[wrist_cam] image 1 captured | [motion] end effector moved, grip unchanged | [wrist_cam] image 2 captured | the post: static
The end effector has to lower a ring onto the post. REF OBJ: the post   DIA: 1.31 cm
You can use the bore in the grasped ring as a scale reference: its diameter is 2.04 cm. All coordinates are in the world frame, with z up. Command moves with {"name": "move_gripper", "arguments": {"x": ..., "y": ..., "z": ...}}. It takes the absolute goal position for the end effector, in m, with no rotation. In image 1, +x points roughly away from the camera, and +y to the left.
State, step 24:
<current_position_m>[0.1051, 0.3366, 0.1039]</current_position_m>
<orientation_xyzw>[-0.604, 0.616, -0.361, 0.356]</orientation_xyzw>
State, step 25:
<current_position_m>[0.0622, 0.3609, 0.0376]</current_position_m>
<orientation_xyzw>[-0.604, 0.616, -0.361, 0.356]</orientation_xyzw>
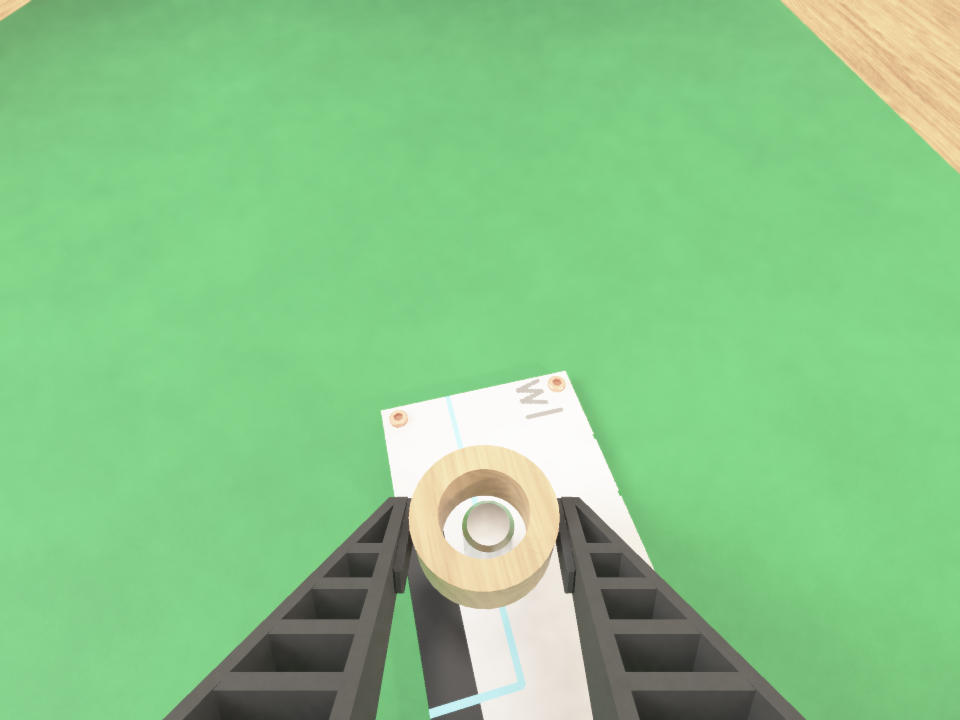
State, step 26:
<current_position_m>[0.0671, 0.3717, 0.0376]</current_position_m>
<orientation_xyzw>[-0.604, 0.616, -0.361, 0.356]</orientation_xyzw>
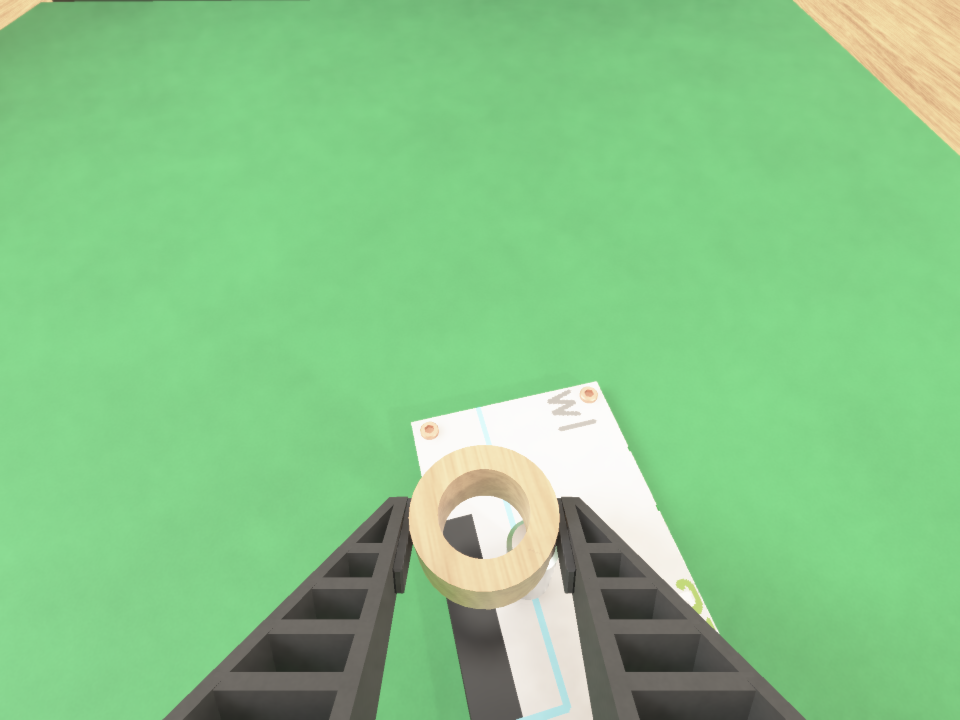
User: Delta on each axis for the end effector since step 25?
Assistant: [0.0049, 0.0108, 0.0000]
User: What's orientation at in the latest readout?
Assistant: [-0.604, 0.616, -0.361, 0.356]
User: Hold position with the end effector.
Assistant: {"name": "move_gripper", "arguments": {"x": 0.0671, "y": 0.3717, "z": 0.0376}}
